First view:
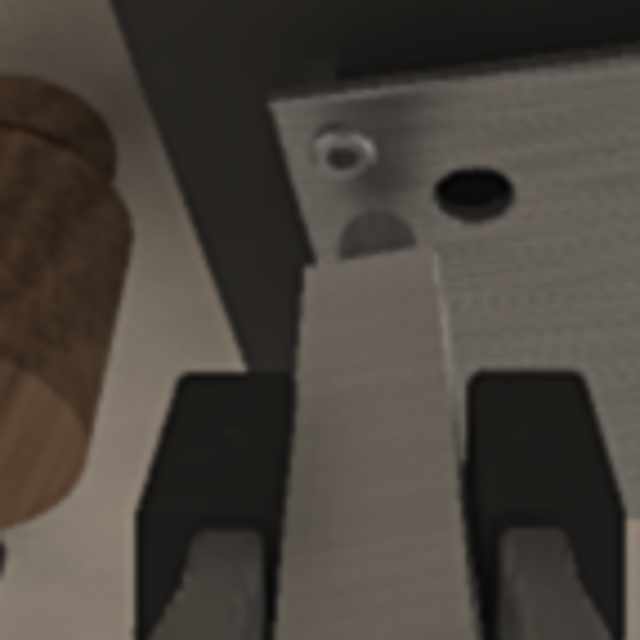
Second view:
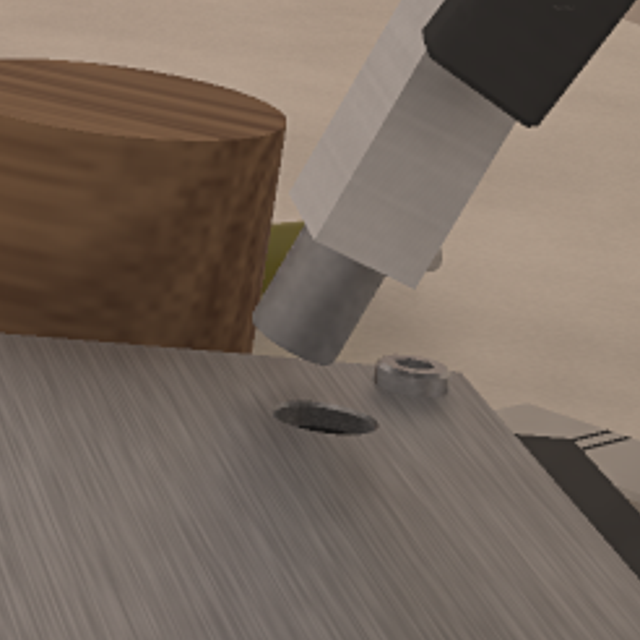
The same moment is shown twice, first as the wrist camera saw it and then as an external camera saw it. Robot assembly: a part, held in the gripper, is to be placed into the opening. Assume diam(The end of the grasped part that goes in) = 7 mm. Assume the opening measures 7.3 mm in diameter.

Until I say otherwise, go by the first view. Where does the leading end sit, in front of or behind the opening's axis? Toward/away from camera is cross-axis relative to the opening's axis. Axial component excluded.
Behind
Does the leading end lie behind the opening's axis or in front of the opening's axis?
Behind
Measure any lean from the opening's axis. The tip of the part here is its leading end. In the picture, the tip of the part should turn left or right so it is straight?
right
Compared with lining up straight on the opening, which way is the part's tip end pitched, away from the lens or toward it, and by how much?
Away from the lens, 21°
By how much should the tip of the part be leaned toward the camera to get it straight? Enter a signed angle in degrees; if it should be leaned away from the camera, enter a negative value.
21°
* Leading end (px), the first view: (377, 244)
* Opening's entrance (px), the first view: (473, 196)
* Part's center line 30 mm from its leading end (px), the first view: (382, 501)
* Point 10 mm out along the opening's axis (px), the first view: (481, 295)
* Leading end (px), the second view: (291, 341)
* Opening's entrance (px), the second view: (324, 417)
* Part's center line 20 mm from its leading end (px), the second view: (430, 105)
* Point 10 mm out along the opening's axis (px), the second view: (345, 282)
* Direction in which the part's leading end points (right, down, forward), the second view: [-0.45, 0.83, 0.33]
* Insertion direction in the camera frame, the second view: [-0.11, 0.94, 0.31]
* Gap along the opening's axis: 3.0 mm
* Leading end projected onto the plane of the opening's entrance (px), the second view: (285, 380)
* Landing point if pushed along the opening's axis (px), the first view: (377, 216)
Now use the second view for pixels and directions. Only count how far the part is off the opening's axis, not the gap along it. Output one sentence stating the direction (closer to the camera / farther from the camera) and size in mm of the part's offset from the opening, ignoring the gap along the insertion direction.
The part is 8.5 mm farther from the camera.
